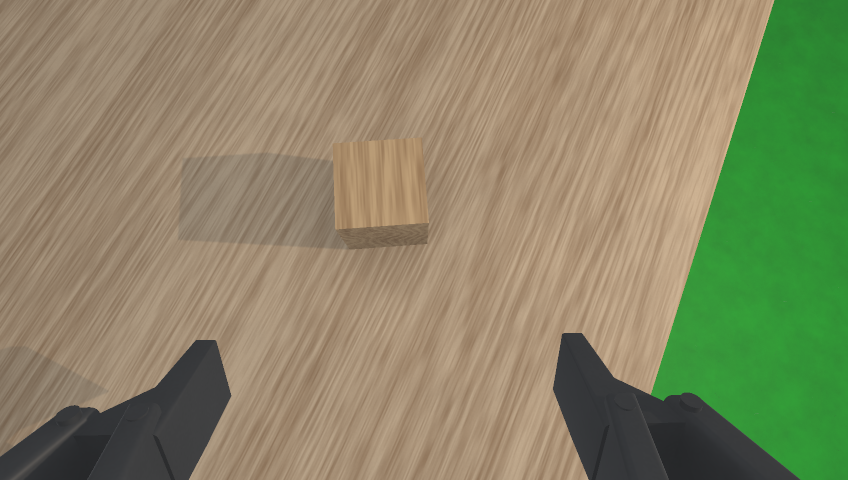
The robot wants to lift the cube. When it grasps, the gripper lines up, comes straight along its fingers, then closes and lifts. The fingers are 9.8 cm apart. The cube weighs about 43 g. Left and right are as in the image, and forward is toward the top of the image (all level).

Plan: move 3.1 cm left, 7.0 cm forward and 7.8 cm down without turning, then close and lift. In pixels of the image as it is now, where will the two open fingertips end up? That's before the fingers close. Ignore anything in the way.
(244, 217) and (438, 214)

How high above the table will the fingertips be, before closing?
1.6 cm

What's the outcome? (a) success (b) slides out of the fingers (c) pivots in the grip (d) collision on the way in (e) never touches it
a
